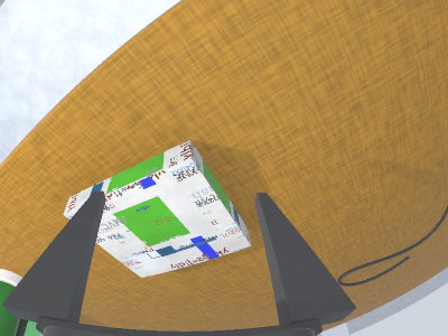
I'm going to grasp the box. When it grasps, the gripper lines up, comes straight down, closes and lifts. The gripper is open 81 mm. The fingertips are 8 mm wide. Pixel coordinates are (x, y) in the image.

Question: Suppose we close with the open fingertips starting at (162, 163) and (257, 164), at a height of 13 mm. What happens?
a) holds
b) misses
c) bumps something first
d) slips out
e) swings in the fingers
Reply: c
